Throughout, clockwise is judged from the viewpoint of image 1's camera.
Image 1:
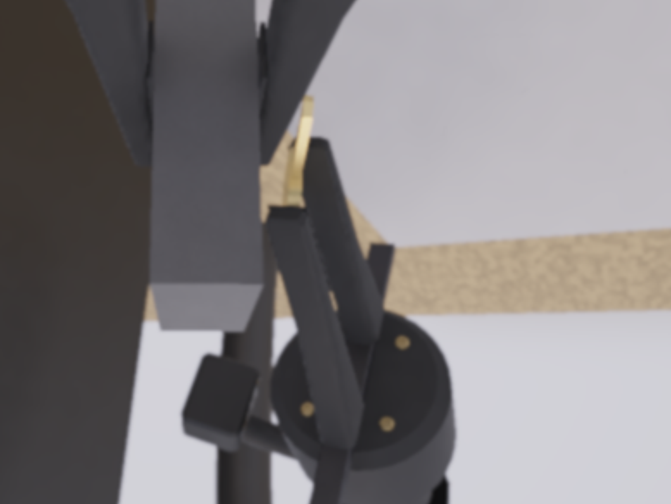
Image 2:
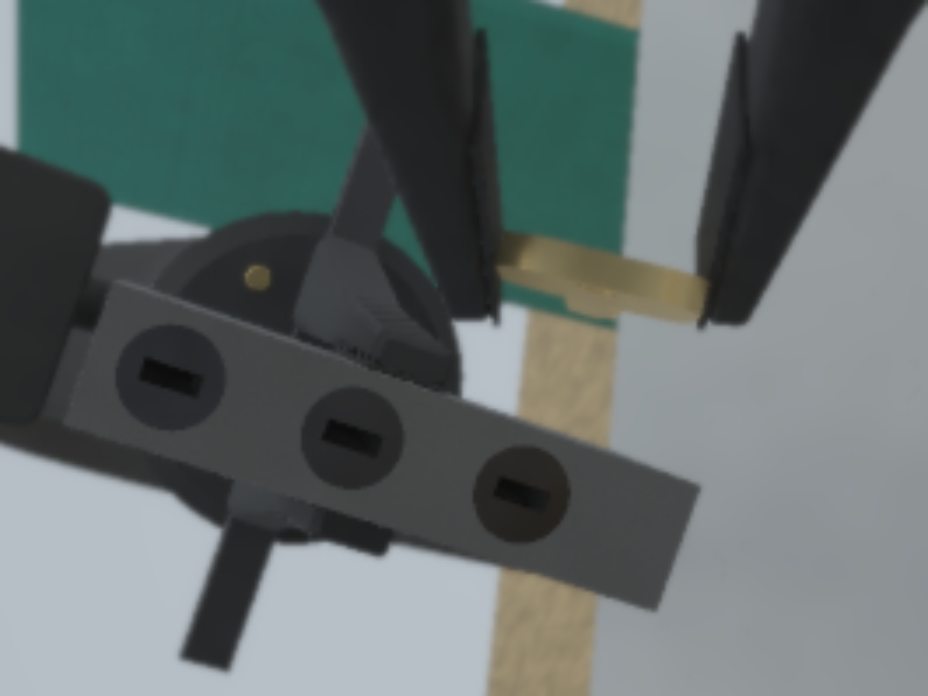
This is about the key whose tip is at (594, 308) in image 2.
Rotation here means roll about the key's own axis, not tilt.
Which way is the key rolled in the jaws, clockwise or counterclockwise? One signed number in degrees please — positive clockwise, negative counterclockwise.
-13
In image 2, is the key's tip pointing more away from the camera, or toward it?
Away
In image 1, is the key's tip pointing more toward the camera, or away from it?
Toward
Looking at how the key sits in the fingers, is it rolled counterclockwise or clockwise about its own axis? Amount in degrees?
Counterclockwise, 13°
